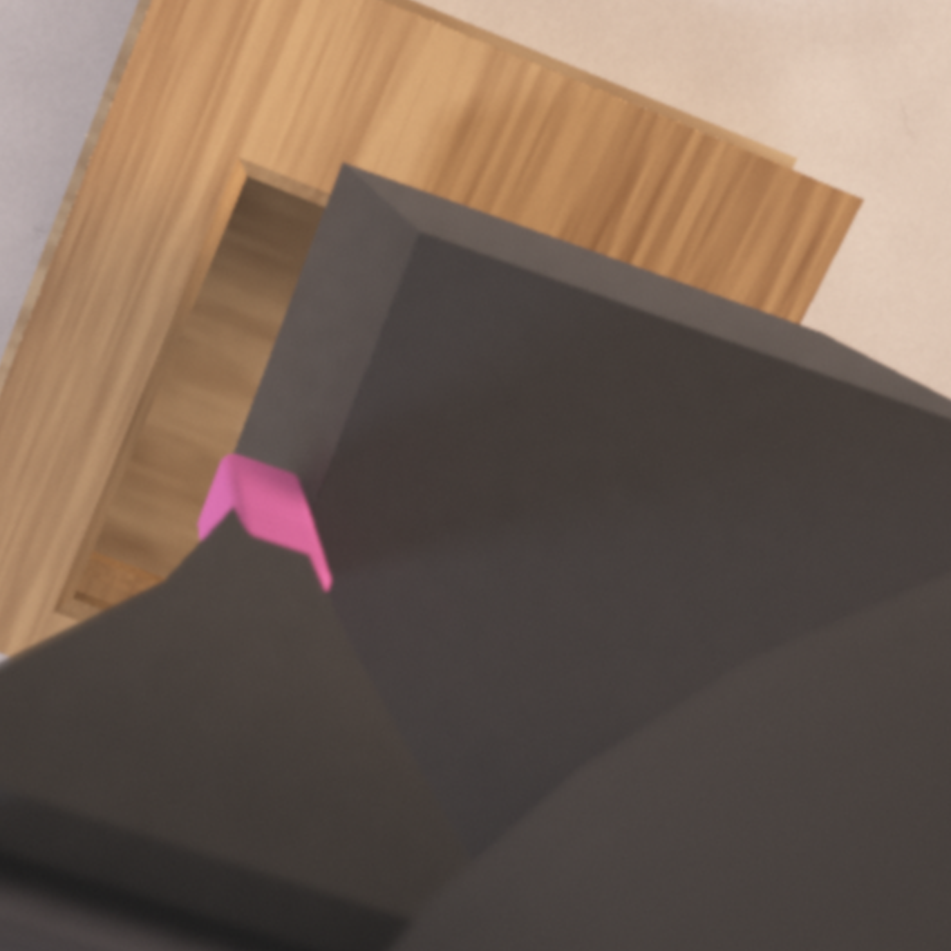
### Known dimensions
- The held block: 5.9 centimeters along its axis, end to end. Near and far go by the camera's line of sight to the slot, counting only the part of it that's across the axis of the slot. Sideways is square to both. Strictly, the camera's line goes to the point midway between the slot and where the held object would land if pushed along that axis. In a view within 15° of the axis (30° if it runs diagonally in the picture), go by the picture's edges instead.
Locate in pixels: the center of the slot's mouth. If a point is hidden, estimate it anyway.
(374,482)

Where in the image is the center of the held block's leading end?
(487,483)

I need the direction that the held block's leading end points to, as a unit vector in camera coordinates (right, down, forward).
[0.00, -0.25, 0.97]

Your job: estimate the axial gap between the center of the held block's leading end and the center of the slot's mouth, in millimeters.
19 mm

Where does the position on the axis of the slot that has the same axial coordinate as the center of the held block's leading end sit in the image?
(390,530)

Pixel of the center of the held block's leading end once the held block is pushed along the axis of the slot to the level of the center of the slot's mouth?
(463,438)

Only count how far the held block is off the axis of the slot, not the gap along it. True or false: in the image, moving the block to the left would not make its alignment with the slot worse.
True

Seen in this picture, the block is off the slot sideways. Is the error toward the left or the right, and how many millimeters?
Toward the right, 13 mm

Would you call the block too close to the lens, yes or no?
Yes

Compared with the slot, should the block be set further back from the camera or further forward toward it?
Further back

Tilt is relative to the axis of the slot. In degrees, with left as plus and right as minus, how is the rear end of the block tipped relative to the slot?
-2.0°

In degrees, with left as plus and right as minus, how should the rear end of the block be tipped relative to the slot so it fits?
+2.0°

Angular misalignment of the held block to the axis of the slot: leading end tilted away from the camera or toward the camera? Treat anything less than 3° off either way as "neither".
neither

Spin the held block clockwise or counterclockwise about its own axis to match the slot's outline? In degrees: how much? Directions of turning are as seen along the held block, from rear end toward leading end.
clockwise, 2.3°

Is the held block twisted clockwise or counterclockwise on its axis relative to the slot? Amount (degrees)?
counterclockwise, 2.3°
